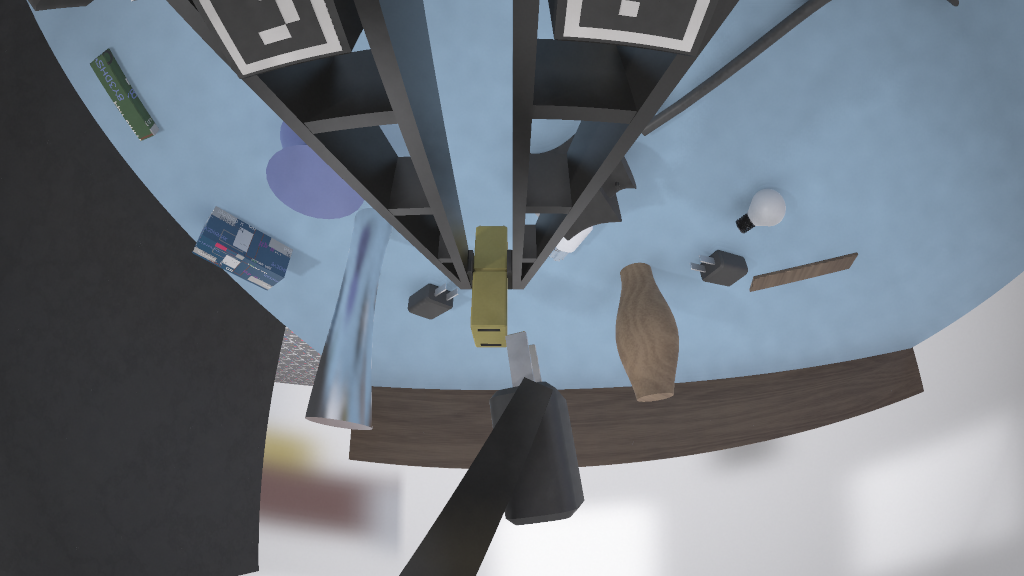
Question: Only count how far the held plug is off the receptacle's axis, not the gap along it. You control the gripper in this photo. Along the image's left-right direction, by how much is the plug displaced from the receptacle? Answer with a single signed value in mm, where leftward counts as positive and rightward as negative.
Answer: -9.8 mm
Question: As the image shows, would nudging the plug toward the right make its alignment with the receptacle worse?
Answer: Yes
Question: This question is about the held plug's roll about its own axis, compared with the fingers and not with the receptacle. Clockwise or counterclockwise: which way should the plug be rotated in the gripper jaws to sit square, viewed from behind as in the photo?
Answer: Clockwise
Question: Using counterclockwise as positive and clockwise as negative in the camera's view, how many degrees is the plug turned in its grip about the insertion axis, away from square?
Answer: +16°
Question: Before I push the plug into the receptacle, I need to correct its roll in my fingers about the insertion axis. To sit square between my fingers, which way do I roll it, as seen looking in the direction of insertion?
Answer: Clockwise
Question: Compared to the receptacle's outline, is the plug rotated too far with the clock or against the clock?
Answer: against
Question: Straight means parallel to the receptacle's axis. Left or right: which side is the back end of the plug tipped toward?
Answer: Right
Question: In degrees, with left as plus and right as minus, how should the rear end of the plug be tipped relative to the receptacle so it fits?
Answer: +8°
